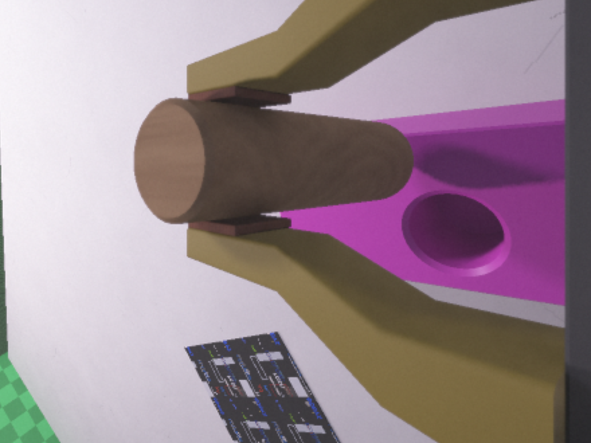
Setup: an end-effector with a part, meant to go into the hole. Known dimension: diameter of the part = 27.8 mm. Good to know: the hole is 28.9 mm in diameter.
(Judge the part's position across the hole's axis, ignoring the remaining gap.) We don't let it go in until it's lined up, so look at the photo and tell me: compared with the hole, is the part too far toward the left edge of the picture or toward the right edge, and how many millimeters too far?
Toward the left edge, 26.9 mm

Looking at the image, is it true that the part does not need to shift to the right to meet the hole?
No

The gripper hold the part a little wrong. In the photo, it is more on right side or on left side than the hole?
Left side

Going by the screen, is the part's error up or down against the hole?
The error is up on the screen.

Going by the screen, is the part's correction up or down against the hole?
The correction is down on the screen.

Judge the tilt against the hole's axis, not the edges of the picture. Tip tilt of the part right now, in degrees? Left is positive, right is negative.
-8°

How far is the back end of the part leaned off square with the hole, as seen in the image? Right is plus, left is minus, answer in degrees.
-8°

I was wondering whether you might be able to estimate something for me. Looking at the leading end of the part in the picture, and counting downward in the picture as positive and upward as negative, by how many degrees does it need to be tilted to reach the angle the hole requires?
-14°

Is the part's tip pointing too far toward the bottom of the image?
Yes
